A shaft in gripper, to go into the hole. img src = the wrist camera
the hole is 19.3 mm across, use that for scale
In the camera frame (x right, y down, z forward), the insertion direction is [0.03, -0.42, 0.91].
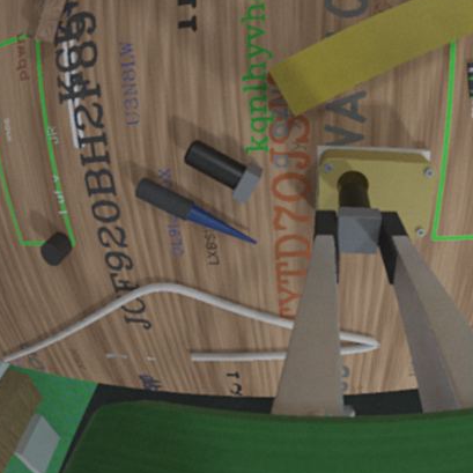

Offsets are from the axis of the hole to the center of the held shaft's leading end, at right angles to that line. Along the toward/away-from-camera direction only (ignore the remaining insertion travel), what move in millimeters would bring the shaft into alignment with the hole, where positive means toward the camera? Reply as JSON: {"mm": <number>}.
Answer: {"mm": 3.3}
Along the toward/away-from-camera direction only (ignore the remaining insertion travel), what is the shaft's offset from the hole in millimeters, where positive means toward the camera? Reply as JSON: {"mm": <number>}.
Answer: {"mm": -3.3}
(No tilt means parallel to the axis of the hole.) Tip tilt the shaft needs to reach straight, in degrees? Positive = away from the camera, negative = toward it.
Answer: +2°
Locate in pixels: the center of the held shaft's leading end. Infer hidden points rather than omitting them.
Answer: [353, 195]
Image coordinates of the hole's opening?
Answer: [352, 185]
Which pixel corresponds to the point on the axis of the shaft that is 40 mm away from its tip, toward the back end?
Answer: [357, 227]
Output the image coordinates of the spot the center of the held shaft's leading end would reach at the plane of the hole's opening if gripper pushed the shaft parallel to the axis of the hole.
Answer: [352, 191]
